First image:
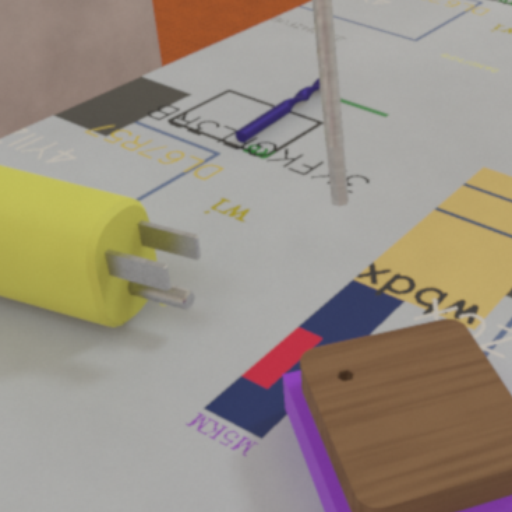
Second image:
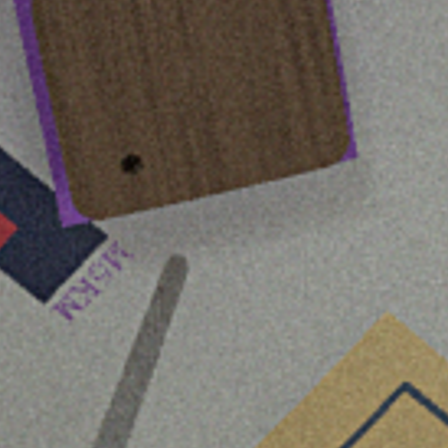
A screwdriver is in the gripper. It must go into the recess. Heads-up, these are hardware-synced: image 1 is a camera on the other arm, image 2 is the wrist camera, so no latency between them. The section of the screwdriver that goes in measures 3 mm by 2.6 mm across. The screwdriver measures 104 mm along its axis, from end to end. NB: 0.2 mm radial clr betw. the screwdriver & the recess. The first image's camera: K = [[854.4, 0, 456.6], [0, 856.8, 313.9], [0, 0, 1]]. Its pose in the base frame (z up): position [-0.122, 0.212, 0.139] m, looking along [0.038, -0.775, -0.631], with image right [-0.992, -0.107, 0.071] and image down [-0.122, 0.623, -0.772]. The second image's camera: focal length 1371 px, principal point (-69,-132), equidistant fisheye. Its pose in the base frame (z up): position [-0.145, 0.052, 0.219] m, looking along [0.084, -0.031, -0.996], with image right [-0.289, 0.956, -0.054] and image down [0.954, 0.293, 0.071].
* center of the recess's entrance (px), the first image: (345,375)
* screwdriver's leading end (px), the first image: (340,203)
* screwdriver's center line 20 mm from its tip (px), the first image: (329,83)
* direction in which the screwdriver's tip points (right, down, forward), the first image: [0.03, 0.90, 0.43]
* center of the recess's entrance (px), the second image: (131,164)
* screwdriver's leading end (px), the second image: (177,264)
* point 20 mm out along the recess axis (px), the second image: (144,205)
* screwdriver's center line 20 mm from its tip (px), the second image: (151,335)
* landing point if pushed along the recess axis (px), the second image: (145,168)
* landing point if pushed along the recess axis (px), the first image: (343,382)

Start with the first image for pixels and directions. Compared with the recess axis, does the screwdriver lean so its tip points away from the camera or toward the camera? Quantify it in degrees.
toward, 14°

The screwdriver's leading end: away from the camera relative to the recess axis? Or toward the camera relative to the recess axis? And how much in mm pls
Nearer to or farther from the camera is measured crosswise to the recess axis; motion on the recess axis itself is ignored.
toward, 2 mm

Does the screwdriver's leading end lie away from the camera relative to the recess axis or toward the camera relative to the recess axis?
toward

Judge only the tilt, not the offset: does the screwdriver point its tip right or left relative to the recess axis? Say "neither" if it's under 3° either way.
right

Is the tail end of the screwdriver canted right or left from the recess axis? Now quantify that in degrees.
left, 4°

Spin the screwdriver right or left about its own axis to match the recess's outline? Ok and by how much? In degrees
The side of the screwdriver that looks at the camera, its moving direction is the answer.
Can't tell exactly from this view: somewhere between 26° left and 6° right. A closer look or another angle would help.

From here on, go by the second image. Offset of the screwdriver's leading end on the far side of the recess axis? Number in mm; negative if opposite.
1

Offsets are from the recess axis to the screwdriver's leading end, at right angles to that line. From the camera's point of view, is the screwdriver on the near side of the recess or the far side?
The far side.
